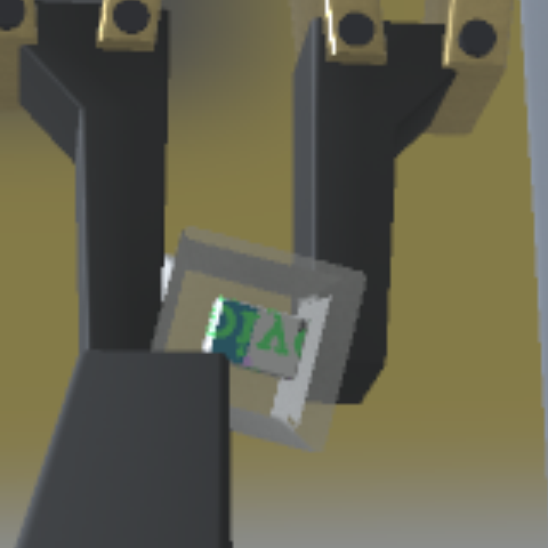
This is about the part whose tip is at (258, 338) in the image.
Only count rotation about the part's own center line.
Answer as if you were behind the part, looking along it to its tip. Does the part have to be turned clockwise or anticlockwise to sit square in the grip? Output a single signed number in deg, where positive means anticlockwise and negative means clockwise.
-12

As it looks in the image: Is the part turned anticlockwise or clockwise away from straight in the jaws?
Clockwise

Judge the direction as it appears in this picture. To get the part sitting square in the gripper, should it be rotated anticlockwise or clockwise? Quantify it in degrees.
Anticlockwise, 12°

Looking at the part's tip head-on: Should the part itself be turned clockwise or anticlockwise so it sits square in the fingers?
Anticlockwise
